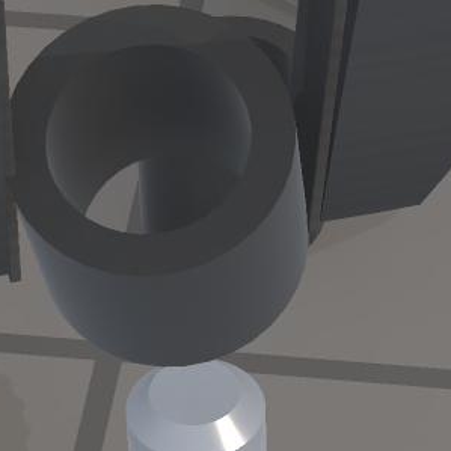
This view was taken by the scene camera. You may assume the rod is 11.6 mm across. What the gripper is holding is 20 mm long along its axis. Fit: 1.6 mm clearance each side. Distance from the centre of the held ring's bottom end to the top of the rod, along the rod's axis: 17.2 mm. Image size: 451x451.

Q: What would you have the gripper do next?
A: Tilt the held ring's tail end 4° to the right and 25° further from the camera, pivoting on its bottom. Then guide it straight on.
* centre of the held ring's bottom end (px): [173, 240]
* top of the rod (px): [194, 391]
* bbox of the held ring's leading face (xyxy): [39, 116, 308, 368]
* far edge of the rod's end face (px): [192, 358]
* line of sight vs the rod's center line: 43°
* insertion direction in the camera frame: [0.00, 0.68, 0.73]
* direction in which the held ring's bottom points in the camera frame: [0.04, 0.31, 0.95]
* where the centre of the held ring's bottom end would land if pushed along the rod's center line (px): [182, 391]
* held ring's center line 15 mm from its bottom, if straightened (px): [165, 93]
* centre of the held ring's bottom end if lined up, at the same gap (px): [186, 240]
